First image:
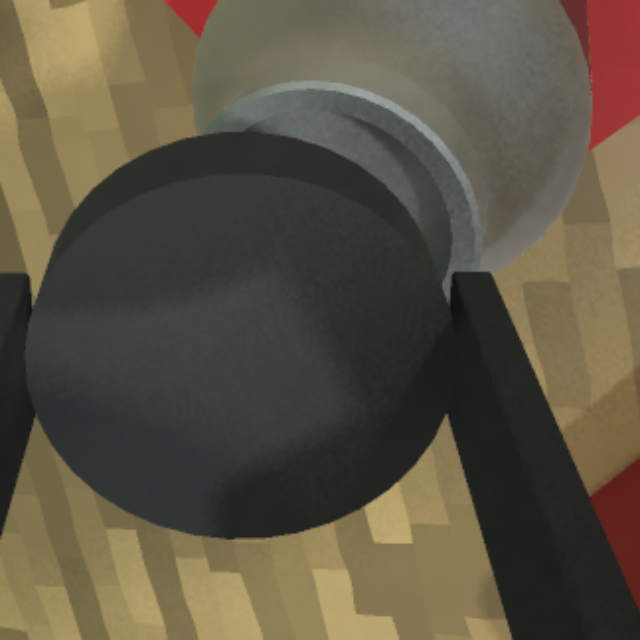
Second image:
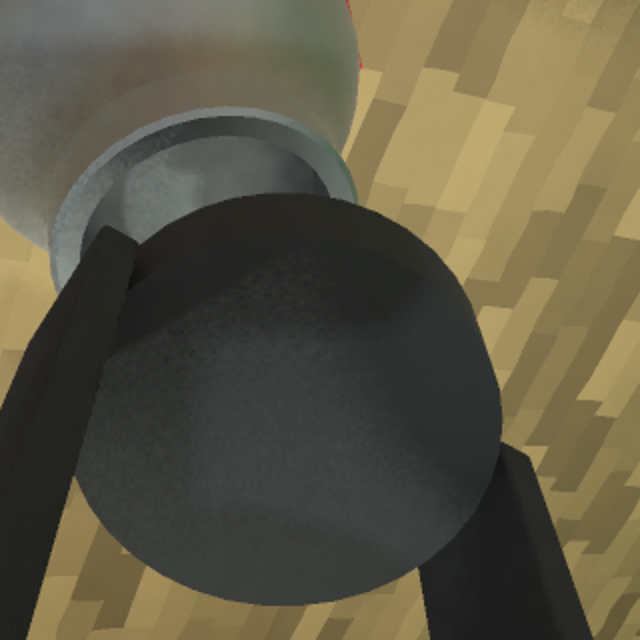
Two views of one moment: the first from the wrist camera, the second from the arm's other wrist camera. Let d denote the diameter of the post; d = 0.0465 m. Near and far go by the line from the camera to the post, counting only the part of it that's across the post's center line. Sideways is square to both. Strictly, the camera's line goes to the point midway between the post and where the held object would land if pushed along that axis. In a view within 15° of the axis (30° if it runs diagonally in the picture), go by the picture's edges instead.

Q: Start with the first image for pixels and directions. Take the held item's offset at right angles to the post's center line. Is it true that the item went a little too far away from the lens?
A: Yes
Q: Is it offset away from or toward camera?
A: Away
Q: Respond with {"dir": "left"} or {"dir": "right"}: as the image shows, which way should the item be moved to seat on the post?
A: {"dir": "right"}
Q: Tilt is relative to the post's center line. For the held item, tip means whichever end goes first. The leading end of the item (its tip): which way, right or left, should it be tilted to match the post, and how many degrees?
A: Right, 17°
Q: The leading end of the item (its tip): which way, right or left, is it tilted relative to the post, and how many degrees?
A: Left, 17°
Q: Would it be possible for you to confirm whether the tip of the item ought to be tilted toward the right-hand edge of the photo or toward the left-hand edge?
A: It ought to be tilted toward the right-hand edge.
